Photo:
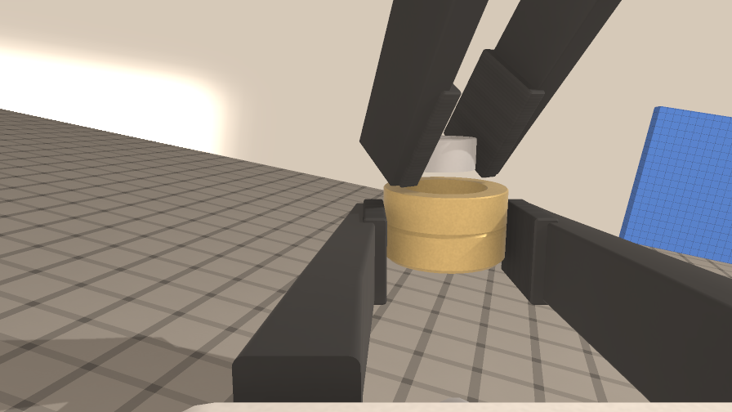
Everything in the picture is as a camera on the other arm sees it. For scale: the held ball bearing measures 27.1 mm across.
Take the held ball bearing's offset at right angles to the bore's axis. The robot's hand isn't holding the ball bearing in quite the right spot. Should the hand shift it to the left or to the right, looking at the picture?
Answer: It should shift it to the right.

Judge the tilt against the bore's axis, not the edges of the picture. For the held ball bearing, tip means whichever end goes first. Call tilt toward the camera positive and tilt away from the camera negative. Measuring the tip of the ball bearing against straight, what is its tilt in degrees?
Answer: +2°
